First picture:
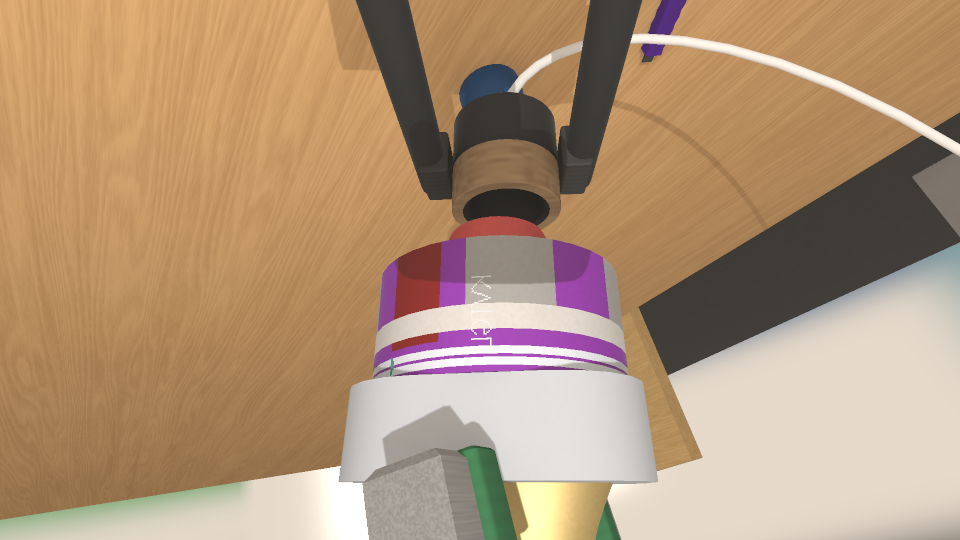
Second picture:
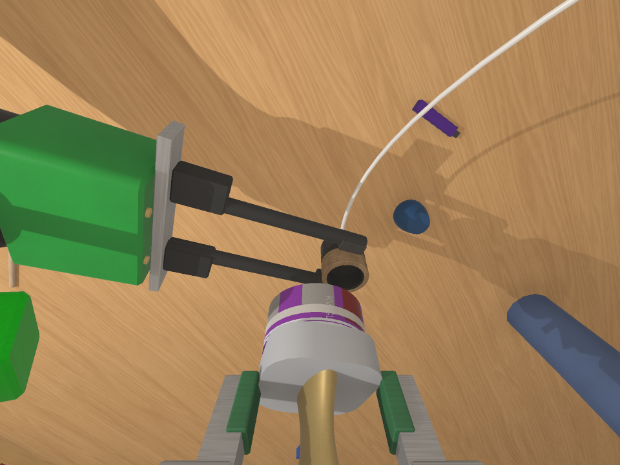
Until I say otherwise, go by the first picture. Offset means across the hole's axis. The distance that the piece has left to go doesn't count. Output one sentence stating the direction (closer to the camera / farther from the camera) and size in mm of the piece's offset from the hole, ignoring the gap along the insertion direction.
The piece is 20.8 mm closer to the camera.
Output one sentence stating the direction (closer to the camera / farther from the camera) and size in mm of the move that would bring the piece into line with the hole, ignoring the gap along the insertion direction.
Move it 20.8 mm farther from the camera.
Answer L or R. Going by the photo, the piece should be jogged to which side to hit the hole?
R
